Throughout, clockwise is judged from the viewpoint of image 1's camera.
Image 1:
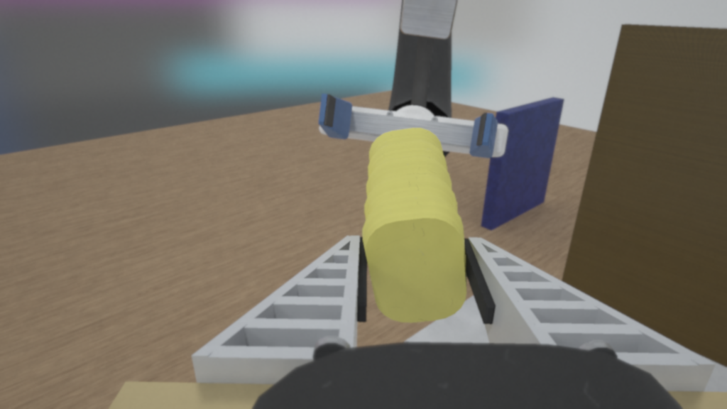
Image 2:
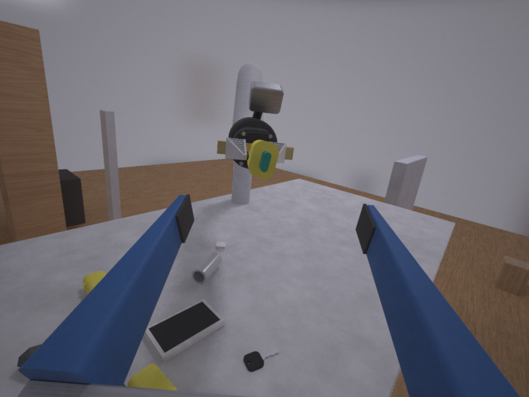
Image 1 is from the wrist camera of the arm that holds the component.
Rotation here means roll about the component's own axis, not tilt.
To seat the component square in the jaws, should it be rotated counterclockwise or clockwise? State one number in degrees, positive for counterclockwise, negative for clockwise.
-10
